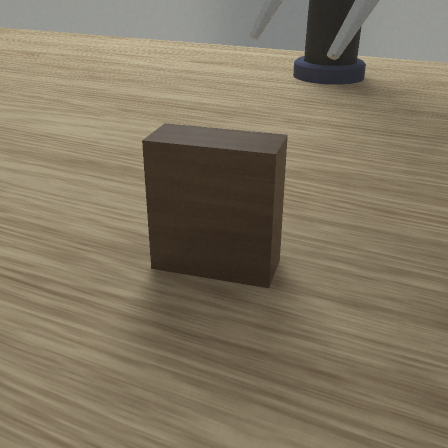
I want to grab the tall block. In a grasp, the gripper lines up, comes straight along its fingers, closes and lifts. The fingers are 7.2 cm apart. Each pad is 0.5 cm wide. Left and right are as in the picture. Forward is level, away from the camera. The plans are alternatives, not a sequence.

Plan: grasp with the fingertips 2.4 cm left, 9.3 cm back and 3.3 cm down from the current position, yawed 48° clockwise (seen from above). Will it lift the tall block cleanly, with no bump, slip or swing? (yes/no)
yes

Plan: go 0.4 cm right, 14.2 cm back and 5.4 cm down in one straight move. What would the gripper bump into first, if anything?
The tall block

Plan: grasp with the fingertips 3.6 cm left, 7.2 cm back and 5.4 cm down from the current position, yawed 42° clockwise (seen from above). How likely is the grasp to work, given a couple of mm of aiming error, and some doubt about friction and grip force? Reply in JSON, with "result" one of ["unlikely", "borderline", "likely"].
{"result": "likely"}

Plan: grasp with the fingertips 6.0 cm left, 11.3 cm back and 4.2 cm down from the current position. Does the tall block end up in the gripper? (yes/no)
no

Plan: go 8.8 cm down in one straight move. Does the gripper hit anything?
No

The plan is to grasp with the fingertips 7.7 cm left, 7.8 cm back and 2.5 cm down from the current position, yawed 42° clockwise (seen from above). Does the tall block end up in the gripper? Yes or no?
No

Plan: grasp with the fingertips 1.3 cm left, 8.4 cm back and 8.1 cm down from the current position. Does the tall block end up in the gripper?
No

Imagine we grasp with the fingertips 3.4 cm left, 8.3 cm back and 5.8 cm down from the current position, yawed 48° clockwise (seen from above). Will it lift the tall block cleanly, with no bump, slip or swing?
Yes.

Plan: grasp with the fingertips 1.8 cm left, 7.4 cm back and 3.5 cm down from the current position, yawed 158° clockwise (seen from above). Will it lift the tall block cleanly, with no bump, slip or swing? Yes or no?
No

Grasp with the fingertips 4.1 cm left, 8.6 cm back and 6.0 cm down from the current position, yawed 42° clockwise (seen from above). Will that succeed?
Yes.
